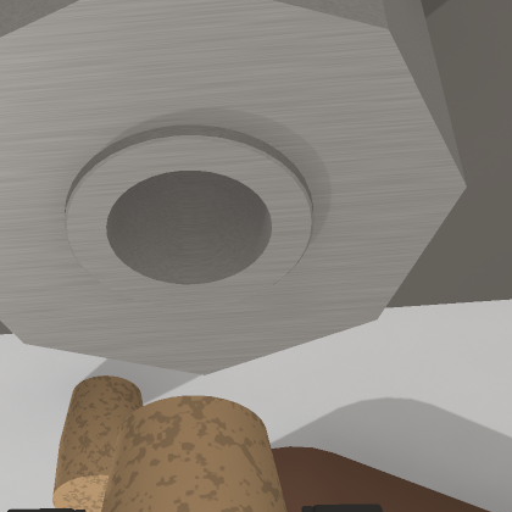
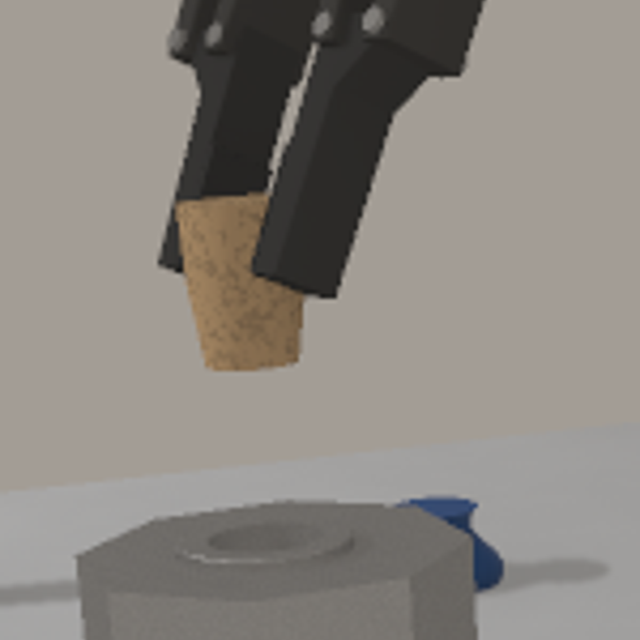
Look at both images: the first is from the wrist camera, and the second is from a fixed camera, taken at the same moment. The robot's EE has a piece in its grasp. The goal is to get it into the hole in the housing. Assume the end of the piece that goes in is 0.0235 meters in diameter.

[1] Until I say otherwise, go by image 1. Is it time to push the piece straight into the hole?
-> Yes. It's lined up and straight, so slide it straight in.
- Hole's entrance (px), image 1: (189, 230)
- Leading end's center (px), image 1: (192, 439)
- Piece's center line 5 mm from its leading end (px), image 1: (193, 473)
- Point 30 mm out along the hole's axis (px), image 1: (191, 401)
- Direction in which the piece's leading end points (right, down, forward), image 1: [0.00, -0.74, 0.67]
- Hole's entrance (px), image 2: (265, 537)
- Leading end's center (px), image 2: (252, 363)
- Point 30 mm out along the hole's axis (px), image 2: (254, 391)
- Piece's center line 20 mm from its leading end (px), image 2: (244, 261)
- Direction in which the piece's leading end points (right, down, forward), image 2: [0.07, 0.97, 0.25]
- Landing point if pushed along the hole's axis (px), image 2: (266, 537)
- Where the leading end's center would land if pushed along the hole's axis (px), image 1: (189, 230)
